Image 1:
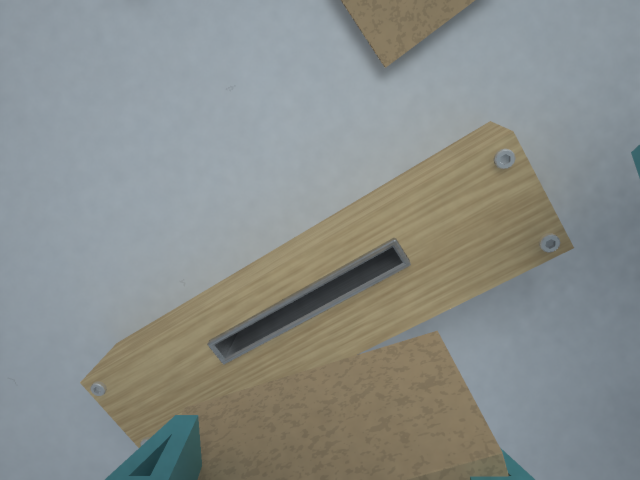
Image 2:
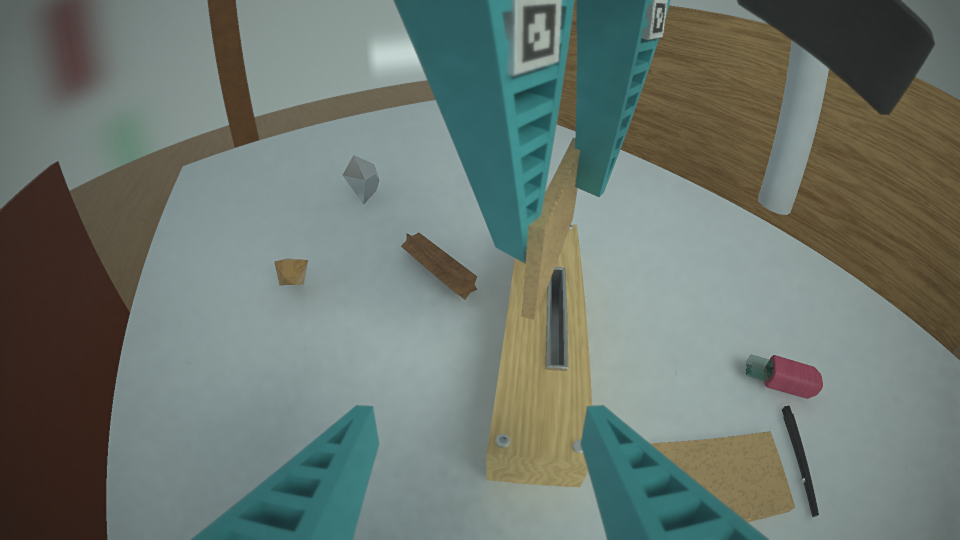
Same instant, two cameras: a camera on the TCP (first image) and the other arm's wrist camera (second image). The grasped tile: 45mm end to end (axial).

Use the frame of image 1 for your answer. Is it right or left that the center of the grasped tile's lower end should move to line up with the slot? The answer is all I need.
left

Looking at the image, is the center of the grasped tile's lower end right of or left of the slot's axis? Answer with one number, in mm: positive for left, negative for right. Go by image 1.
-7
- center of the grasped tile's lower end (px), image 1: (311, 377)
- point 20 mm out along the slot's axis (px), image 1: (293, 340)
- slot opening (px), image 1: (303, 307)
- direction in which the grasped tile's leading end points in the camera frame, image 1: [0.00, -0.26, 0.96]
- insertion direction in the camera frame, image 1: [0.10, -0.34, 0.93]
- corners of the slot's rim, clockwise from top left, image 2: (551, 268), (562, 268), (564, 364), (550, 363)

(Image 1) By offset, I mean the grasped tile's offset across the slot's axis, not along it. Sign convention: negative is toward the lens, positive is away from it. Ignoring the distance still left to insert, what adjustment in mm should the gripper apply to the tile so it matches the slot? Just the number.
-2

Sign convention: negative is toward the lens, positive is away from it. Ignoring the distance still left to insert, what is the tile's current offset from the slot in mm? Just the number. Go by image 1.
2
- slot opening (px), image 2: (557, 310)
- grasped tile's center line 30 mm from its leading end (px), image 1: (308, 459)

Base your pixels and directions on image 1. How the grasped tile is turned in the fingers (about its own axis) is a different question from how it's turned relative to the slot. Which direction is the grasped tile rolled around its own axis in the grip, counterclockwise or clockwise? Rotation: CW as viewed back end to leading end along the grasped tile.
counterclockwise

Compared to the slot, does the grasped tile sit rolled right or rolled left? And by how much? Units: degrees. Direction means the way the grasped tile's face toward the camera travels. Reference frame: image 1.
right, 14°
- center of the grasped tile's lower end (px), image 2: (551, 260)
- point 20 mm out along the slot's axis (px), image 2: (562, 278)
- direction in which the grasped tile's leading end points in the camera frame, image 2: [0.02, 0.72, 0.70]
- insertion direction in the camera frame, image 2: [0.01, 0.80, 0.60]
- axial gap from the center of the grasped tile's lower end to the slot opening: 32 mm

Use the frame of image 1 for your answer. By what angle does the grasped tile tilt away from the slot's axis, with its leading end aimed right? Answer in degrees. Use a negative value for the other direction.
-5

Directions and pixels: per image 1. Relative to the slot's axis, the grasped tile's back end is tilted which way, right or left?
right
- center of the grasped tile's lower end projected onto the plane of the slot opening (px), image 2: (544, 314)
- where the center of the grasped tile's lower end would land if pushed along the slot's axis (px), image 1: (323, 317)

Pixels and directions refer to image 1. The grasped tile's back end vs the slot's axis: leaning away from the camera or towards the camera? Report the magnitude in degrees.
towards, 6°
